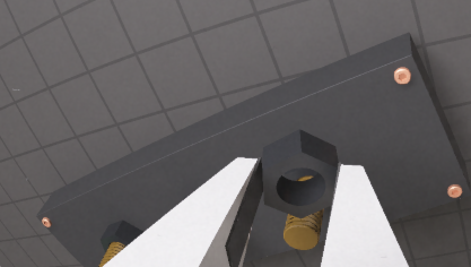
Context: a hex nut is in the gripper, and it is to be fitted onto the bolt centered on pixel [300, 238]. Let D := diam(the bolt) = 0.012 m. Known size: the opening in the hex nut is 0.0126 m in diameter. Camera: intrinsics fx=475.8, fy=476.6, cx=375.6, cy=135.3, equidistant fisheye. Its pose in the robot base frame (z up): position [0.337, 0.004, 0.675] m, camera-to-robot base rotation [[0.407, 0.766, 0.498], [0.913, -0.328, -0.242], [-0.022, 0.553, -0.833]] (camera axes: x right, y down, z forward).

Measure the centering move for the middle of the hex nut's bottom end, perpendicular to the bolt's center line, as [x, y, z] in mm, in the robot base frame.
[29.0, -16.7, 0.0]
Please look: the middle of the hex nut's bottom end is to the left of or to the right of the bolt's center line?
left
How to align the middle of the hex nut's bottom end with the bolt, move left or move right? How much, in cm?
0.52 cm right
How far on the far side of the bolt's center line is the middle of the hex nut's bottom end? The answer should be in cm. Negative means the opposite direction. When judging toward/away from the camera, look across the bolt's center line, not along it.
-3.30
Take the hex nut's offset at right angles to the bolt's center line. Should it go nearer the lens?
No
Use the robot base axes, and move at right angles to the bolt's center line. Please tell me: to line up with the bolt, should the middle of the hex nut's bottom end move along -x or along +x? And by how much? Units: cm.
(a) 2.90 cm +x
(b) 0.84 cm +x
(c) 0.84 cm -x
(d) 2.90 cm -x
a
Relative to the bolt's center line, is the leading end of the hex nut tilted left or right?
left
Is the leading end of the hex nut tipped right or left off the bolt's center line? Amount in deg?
11.2° left
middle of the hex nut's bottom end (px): (299, 162)
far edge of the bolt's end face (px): (298, 250)
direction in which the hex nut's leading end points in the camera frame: [-0.17, -0.56, 0.81]
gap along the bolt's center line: 0.39 cm
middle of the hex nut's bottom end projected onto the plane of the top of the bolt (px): (301, 154)
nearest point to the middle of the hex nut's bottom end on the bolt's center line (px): (299, 247)
